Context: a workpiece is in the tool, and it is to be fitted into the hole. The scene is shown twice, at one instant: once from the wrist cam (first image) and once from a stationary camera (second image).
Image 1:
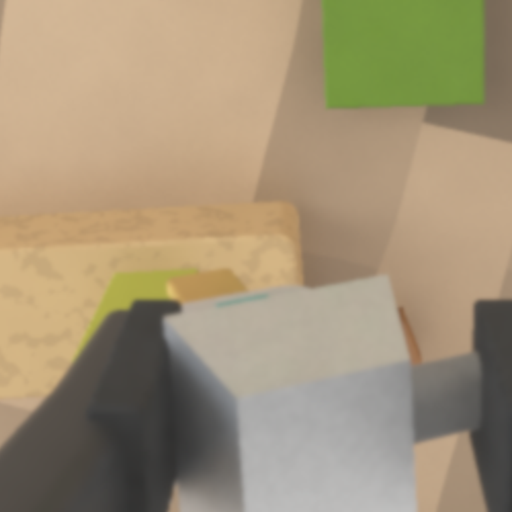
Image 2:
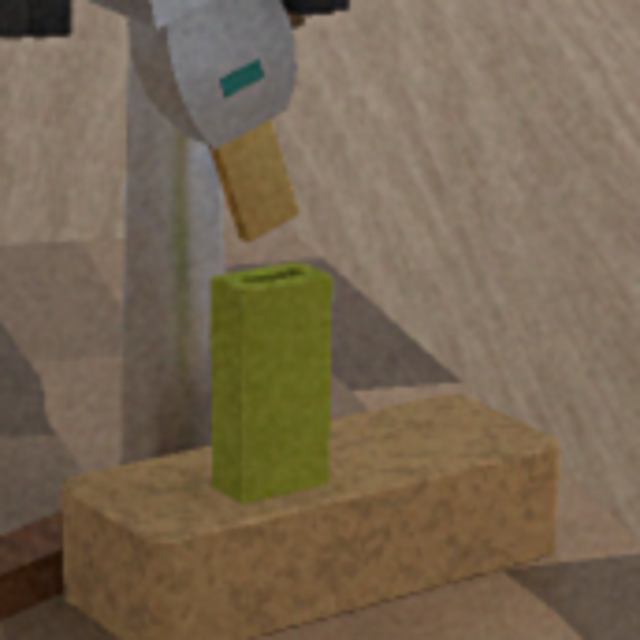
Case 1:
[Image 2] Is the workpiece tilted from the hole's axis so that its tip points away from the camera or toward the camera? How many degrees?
13° away

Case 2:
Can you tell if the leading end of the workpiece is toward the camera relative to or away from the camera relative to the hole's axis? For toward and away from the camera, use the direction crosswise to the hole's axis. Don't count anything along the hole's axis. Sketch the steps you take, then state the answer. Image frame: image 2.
Image 2: tip at (270,226), hole at (271,275)
Image 1: tip at (199,280), hole at (125,382)
Let g be the gap along the axis, d the offset away from image 2's camera, and s the offset to the right in image 2
s ≈ -0.3 mm
In image 2 it looks 7.1 mm out along the axis: 0.96 g + 0.28 d = 7.1
In image 1 it looks -16.7 mm out along the axis: 0.5 g + 0.85 d - 0.14 s = -16.7
Solving: g = 15.9 mm, d = -29.0 mm
Final answer: toward

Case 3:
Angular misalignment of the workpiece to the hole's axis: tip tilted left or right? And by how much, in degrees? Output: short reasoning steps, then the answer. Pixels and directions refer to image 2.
Tip at (270,226)
30 mm back along its center line: (210,40)
If it were straight, that would be at (271,18)
The difference has a component of 59.9 px left
At about 7.27 px/mm, that's 59.9 / 7.27 = 8.2 mm
Its rear end leans asin(8.2 / 30) = 16° that way, so its tip points right
Final answer: 16° right

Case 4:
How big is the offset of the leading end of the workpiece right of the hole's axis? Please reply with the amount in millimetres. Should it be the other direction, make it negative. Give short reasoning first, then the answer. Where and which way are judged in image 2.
Tip at (270,226), hole at (271,275)
Gap along the axis ≈ 15.9 mm
Pushed straight in, it lands at (269,331)
Its miss has a component of 2.1 px left
Scale that way ≈ 6.63 px/mm
Offset = 2.1 / 6.63 = 0.3 mm
Final answer: -0.3

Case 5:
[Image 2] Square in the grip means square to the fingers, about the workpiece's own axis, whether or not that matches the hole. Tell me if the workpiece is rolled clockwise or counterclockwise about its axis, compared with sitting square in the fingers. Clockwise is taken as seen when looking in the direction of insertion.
counterclockwise

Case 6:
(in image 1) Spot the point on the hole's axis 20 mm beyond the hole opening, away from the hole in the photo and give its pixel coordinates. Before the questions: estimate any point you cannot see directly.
(100,449)

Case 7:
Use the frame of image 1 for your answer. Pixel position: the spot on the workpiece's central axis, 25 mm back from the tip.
(246,345)

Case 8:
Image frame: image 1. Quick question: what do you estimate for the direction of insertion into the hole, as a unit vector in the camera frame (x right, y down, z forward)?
[0.00, -0.21, 0.98]

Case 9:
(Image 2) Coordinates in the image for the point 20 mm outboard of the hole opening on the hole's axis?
(272,151)

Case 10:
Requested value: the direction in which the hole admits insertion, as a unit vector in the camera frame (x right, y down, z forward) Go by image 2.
[-0.04, 0.94, 0.33]

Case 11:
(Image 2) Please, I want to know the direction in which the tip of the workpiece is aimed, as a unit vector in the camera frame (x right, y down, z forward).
[0.21, 0.81, 0.55]

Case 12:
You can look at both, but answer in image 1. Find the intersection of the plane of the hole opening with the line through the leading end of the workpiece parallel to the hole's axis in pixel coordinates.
(210,240)

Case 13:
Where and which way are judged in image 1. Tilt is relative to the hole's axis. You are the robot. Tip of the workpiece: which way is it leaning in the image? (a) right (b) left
b
